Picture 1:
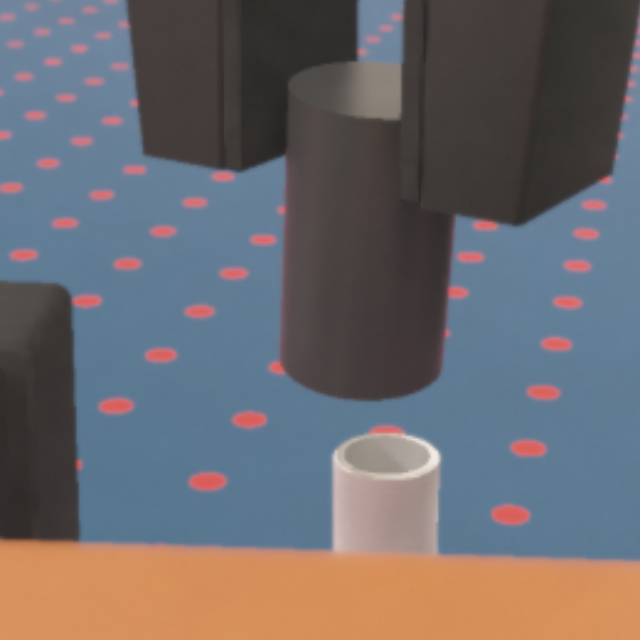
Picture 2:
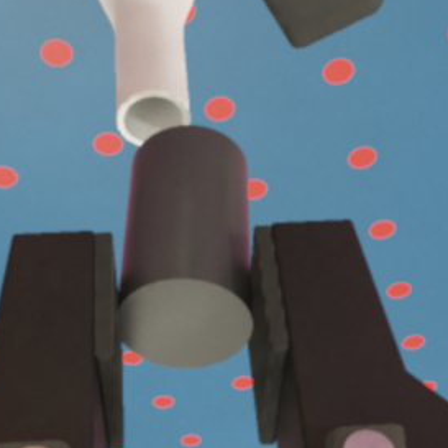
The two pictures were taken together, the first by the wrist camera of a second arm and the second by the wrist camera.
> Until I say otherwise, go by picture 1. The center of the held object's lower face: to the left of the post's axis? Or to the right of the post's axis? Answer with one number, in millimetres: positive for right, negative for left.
-3
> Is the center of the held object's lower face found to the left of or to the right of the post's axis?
Left
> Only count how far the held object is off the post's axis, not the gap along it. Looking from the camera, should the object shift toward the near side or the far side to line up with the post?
Near side
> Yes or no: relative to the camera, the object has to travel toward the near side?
Yes
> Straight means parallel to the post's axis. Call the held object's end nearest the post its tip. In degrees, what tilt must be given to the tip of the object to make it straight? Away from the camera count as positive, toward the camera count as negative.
-5°
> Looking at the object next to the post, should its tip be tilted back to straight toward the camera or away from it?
Its tip should be tilted back toward the camera.
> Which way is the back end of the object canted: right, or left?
It's canted right.
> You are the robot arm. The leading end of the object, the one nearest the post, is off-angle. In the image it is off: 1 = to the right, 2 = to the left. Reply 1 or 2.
2
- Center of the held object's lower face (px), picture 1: (361, 362)
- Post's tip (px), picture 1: (386, 454)
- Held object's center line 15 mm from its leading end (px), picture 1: (369, 219)
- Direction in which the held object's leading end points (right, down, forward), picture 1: [-0.06, 0.89, 0.46]
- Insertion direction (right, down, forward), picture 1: [-0.02, 0.93, 0.37]
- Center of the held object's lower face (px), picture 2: (189, 171)
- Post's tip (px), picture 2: (153, 120)
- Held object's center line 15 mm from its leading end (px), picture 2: (186, 249)
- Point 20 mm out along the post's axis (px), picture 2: (158, 226)
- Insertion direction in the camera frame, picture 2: [-0.05, -0.78, 0.63]
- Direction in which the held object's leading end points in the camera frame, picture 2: [0.04, -0.74, 0.67]
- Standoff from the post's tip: 8 mm
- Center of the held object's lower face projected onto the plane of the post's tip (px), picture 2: (186, 133)
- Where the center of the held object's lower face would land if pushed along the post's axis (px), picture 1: (359, 434)
